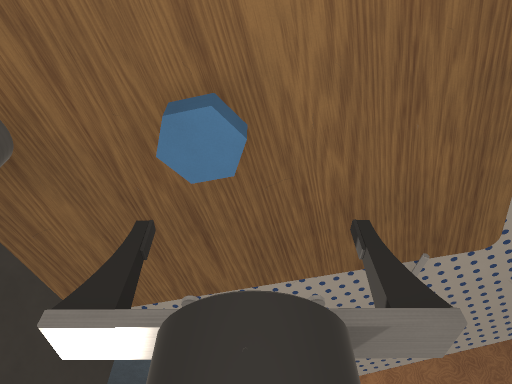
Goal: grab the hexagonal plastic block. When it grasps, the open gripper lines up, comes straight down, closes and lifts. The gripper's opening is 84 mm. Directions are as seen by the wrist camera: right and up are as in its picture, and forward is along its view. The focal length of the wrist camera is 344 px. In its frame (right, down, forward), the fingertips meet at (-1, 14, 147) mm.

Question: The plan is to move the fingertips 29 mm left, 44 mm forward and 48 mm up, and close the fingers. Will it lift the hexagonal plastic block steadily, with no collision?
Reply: Yes

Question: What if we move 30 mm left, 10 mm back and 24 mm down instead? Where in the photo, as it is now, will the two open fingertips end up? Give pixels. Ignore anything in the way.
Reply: (72, 288) and (283, 287)

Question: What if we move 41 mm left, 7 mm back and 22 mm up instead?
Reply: (48, 171) and (255, 171)

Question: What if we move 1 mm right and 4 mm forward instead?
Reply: (160, 223) and (351, 223)

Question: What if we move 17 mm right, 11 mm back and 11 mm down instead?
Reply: (188, 256) and (401, 255)

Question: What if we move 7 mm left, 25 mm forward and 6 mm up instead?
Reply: (154, 208) and (322, 208)

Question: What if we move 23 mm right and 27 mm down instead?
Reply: (208, 286) and (404, 286)
